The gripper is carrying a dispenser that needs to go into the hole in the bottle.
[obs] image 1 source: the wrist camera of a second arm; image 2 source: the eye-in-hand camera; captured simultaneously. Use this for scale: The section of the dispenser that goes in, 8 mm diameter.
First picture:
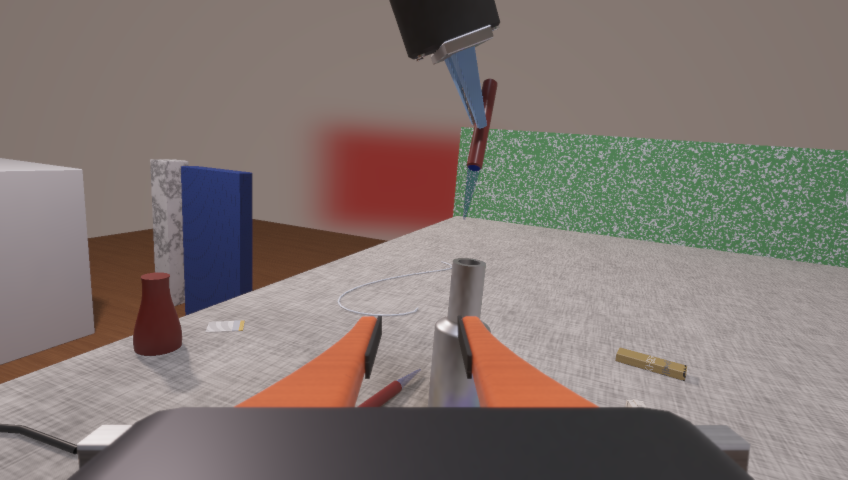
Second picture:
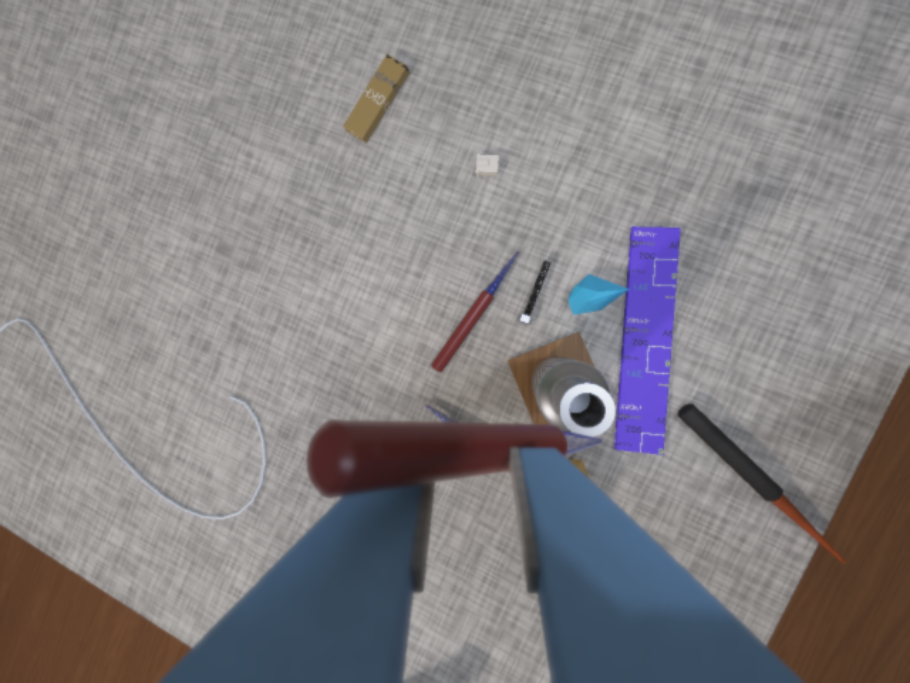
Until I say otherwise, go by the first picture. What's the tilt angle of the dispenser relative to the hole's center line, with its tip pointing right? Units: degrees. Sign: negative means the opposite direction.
-4.7
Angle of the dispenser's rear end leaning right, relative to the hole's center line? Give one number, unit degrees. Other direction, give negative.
4.7
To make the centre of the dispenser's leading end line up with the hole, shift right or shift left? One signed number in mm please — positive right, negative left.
5.6
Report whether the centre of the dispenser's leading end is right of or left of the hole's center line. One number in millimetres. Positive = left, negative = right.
5.6
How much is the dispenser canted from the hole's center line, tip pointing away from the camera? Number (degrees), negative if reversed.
-31.4
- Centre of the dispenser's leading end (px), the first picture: [464, 219]
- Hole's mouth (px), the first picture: [469, 262]
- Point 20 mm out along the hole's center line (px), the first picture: [472, 229]
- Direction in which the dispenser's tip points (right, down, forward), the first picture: [-0.20, 0.92, -0.33]
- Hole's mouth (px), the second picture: [587, 410]
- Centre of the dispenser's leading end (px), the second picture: [599, 440]
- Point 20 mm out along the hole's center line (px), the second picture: [597, 419]
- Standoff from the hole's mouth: 25.6 mm
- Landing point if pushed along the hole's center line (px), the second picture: [586, 424]
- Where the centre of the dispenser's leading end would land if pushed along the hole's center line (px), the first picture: [460, 261]
